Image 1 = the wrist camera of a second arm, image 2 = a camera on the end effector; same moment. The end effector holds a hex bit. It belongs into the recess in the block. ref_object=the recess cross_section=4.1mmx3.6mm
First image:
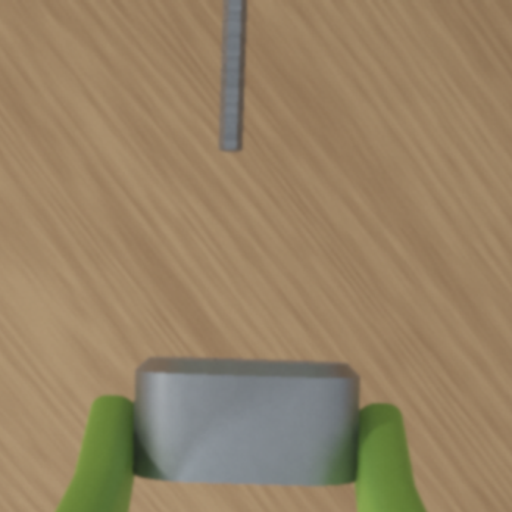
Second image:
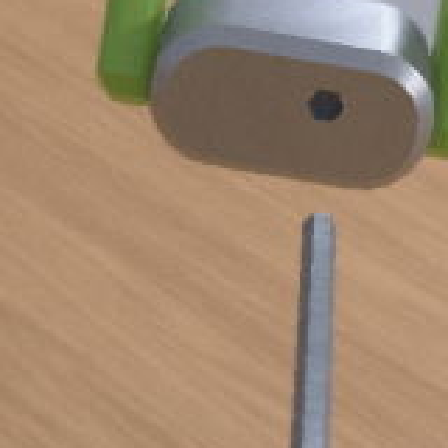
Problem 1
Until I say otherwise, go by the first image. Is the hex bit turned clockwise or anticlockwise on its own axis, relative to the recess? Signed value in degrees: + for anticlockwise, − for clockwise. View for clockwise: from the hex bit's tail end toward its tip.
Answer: 0.0
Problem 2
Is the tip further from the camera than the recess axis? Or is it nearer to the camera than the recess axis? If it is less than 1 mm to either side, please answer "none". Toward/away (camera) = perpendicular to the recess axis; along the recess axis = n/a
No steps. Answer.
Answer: none
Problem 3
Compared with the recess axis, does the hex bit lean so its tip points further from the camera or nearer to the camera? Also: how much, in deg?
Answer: 0.0 deg
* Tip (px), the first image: (230, 150)
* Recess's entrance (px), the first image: (223, 359)
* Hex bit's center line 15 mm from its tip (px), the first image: (234, 37)
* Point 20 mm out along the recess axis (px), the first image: (227, 212)
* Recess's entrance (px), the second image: (325, 105)
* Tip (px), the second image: (319, 225)
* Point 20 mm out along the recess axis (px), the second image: (322, 187)
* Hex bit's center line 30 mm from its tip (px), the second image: (312, 386)
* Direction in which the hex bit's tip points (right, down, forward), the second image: [0.06, -0.56, 0.83]
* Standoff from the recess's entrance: 28.2 mm
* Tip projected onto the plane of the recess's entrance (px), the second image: (323, 106)
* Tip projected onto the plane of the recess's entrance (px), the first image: (224, 360)
